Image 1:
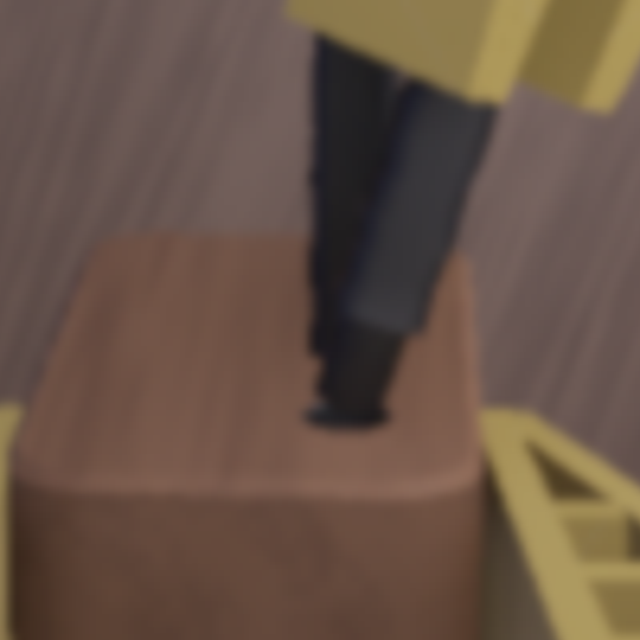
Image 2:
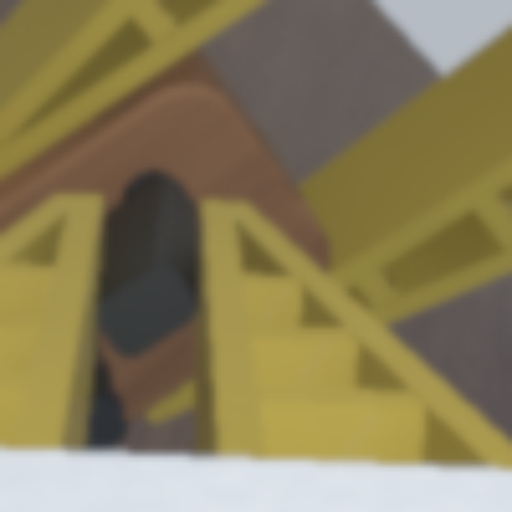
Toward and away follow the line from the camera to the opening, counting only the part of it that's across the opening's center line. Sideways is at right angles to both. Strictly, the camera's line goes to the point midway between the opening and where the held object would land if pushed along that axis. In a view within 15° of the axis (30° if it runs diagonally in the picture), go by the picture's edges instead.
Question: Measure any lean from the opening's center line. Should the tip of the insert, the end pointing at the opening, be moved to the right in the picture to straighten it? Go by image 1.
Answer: Yes
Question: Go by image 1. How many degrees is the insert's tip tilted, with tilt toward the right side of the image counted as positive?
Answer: -17°
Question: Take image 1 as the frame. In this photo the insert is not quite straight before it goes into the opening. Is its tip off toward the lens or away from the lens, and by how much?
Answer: Toward the lens, 4°
